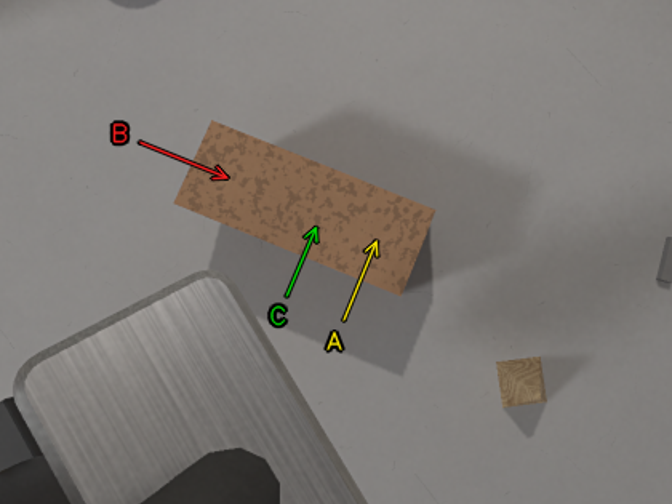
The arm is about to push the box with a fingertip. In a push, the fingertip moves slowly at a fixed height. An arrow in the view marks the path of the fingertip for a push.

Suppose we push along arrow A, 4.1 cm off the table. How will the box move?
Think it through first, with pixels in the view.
The push goes from (343, 320) to (376, 241).
In the view, it goes mostly up.
The center of mass is at (316, 215).
The push's line passes right of the center of mass.
Pushing up, right of the center of mass, turns it counterclockwise.
Answer: It slides, and turns counterclockwise by about 35° (seen from above).
